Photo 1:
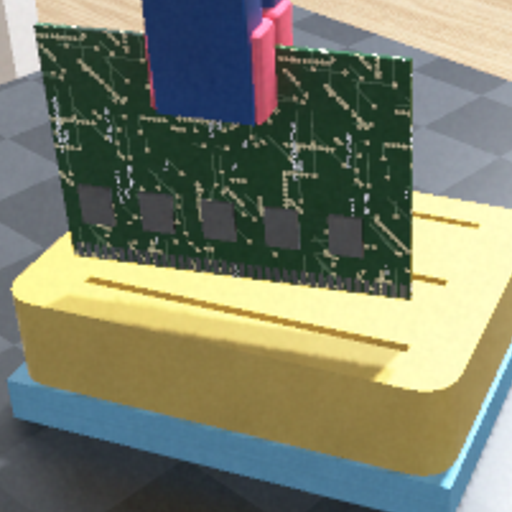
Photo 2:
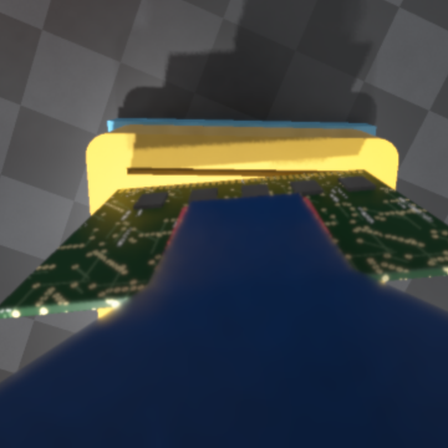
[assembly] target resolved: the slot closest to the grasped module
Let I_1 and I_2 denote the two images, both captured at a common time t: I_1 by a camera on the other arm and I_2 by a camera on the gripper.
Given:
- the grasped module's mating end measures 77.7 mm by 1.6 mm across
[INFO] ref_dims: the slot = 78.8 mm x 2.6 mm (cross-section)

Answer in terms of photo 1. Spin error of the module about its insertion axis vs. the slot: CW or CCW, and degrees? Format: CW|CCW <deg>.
CCW 5
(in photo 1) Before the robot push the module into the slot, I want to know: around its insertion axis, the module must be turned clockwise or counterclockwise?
Clockwise
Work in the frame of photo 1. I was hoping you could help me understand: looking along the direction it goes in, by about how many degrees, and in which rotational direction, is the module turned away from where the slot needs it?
5° counterclockwise
